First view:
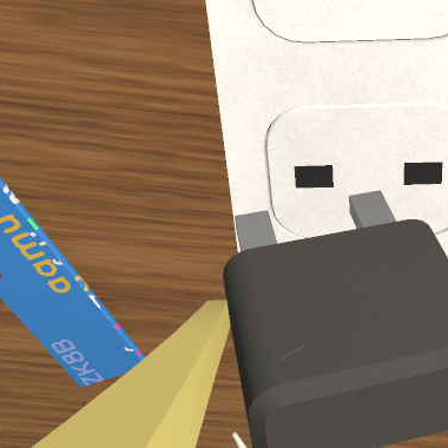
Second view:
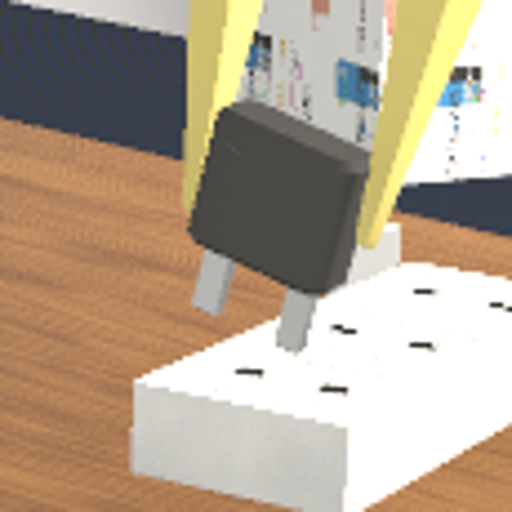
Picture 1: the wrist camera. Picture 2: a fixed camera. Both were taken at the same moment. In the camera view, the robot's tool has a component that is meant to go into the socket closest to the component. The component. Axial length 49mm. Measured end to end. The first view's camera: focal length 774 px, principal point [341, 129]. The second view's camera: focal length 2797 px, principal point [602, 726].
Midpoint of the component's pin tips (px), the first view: [308, 209]
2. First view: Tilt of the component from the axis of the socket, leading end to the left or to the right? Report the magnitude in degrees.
Left, 14°
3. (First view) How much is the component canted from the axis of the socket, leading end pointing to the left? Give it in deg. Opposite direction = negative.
14
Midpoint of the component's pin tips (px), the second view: [247, 329]
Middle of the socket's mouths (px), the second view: [292, 380]
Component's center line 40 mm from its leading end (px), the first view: [366, 368]
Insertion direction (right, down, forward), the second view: [-0.08, 0.92, 0.39]
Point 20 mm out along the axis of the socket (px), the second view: [296, 295]
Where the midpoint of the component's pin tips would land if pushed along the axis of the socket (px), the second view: [246, 372]
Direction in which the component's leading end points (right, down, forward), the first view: [-0.25, -0.50, 0.83]
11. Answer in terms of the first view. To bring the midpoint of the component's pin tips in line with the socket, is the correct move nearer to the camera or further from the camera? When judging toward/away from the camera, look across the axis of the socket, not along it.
Nearer
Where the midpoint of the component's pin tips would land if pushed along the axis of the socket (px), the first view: [310, 179]
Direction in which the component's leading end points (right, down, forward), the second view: [-0.30, 0.83, 0.47]
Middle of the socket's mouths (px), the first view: [368, 175]
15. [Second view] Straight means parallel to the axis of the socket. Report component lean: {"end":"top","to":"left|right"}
{"end":"top","to":"right"}
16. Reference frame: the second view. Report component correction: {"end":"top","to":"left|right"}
{"end":"top","to":"left"}
